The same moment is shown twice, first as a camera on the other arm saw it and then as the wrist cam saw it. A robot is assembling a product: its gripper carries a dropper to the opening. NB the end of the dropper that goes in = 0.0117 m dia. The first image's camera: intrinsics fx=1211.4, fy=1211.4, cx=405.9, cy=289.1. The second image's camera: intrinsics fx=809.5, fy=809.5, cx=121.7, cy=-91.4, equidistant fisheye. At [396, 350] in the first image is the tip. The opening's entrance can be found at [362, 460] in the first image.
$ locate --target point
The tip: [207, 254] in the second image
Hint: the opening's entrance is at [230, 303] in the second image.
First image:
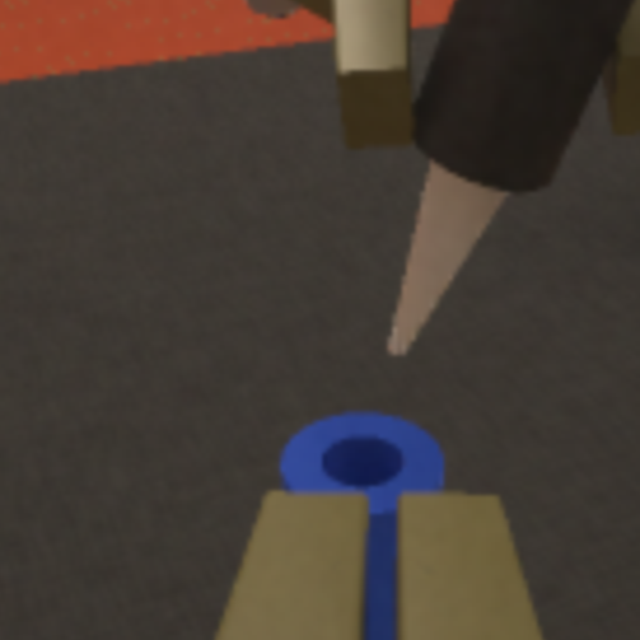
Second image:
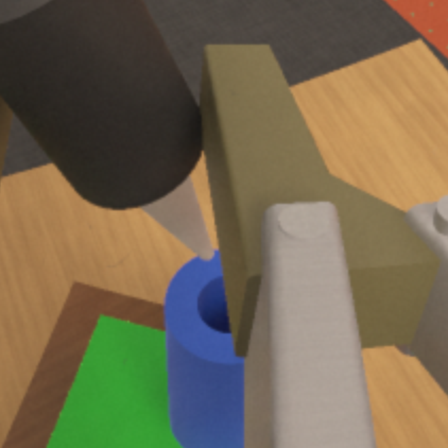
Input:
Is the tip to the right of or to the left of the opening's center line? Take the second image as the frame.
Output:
left
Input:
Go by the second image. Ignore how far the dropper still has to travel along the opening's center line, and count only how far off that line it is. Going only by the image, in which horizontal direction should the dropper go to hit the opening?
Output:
Rightward
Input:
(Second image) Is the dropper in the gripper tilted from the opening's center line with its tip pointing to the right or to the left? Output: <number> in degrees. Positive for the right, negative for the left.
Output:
18
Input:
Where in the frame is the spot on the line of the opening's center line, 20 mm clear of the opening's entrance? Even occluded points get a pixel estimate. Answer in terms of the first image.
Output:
[363, 348]
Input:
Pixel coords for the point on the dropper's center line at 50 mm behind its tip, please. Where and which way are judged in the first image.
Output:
[531, 27]
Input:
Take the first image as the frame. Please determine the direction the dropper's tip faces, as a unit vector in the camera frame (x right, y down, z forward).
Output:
[-0.33, 0.81, 0.48]
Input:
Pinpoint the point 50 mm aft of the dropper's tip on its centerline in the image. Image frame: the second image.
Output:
[83, 66]
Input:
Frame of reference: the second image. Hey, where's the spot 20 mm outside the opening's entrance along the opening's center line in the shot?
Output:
[236, 253]
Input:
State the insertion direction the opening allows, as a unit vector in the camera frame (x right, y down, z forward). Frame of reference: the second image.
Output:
[0.06, 0.80, 0.60]
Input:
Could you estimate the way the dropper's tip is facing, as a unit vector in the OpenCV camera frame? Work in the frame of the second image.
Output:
[0.37, 0.75, 0.55]
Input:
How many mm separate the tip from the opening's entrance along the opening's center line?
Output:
19.9 mm
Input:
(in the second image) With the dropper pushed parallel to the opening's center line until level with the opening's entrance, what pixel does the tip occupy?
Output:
[204, 304]
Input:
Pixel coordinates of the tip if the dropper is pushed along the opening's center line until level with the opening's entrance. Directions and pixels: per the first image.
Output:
[394, 462]
